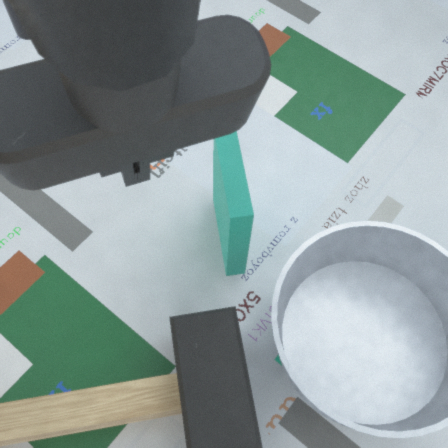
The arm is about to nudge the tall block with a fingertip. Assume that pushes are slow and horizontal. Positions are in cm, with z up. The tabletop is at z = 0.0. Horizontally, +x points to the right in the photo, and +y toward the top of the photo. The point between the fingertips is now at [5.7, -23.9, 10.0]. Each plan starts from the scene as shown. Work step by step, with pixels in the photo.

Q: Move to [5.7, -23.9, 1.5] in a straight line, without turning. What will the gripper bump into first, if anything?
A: Path of the gripper's tip: [133, 170] to [148, 233]
Height above the table: 10.0 cm to 1.5 cm
After 7.3 cm, the body of the gripper hits the tall block at [224, 189].
Answer: The tall block

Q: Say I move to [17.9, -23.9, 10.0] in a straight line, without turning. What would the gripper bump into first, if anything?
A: Path of the gripper's tip: [133, 170] to [341, 173]
Height above the table: 10.0 cm to 10.0 cm
Nothing is in the way.
Answer: Nothing
